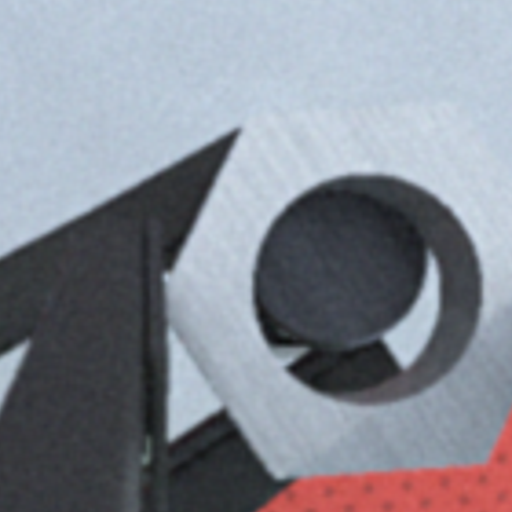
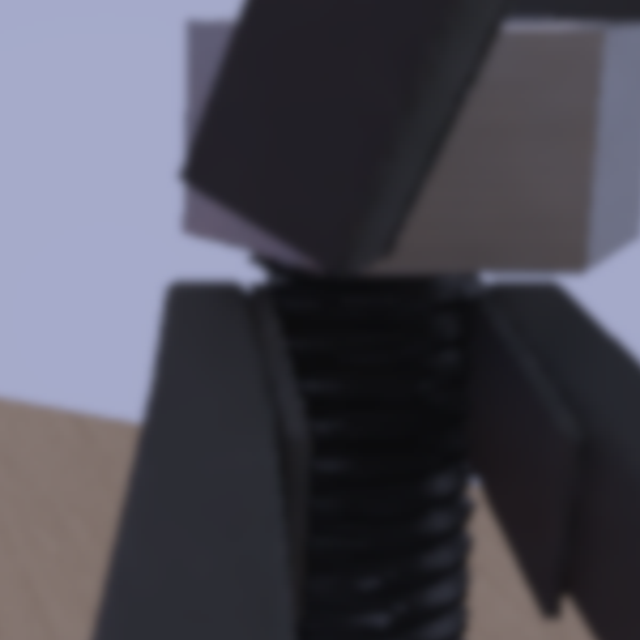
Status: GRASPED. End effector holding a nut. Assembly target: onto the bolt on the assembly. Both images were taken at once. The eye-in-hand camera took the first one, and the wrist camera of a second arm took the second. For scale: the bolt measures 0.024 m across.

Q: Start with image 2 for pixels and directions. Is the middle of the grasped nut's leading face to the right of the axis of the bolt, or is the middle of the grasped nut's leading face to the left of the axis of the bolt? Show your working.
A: Leading end at [411, 236], bolt at [367, 238]
Gap along the axis ≈ 0.5 mm
Pushed straight on, it lands at [411, 242]
Its miss has a component of 44.6 px right
Scale that way ≈ 10.43 px/mm
Offset = 44.6 / 10.43 = 4.3 mm
Answer: Right
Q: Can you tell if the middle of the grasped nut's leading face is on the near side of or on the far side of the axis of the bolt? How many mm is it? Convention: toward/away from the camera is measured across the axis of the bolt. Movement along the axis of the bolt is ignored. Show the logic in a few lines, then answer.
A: Leading end at [411, 236], bolt at [367, 238]
Gap along the axis ≈ 0.5 mm
Pushed straight on, it lands at [411, 242]
Its miss has a component of 2.7 px to the near side
Scale that way ≈ 1.54 px/mm
Offset = 2.7 / 1.54 = 1.8 mm
Answer: 1.8 mm to the near side
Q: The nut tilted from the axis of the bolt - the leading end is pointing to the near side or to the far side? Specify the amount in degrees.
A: 1 degree to the far side
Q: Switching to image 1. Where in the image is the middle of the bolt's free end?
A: [336, 253]
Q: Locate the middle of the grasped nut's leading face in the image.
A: [338, 291]
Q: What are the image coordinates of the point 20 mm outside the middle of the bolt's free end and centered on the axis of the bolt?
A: [365, 242]
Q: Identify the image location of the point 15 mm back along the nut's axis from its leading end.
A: [359, 289]
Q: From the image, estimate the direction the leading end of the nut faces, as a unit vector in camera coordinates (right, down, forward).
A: [-0.02, 0.06, 1.00]
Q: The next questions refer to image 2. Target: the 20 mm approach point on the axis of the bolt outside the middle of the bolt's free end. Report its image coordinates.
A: [374, 31]
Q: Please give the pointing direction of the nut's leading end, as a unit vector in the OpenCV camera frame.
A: [-0.01, 0.98, 0.21]
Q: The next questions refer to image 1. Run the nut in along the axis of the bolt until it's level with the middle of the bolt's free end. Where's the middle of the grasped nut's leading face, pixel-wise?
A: [337, 291]
